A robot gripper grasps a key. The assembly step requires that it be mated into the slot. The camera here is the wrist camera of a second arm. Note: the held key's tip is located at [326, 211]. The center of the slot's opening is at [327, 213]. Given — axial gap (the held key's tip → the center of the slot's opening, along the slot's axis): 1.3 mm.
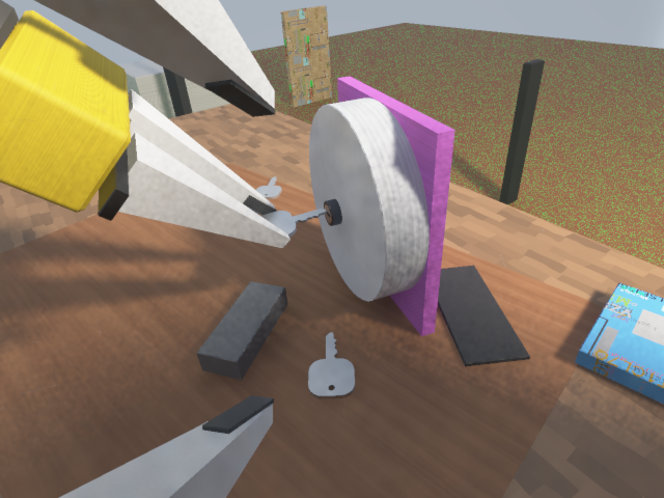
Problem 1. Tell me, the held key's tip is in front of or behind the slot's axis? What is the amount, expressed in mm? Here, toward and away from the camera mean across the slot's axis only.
Hard to tell from this view: somewhere between 7 mm in front and 4 mm behind. I'd look again from closer, or from another side.

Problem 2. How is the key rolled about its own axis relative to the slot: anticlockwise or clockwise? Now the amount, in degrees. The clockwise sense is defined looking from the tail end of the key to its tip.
Can't tell exactly from this view: somewhere between 14° clockwise and 32° anticlockwise. A closer look or another angle would help.

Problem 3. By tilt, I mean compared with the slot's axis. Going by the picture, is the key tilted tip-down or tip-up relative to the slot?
tip-up

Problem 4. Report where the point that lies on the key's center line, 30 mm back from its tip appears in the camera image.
[284, 223]

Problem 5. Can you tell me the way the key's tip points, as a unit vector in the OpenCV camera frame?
[0.94, -0.29, 0.18]

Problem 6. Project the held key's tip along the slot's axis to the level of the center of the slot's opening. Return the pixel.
[327, 210]

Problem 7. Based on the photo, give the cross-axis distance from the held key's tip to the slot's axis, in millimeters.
2 mm

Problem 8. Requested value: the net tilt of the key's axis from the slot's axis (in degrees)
5°
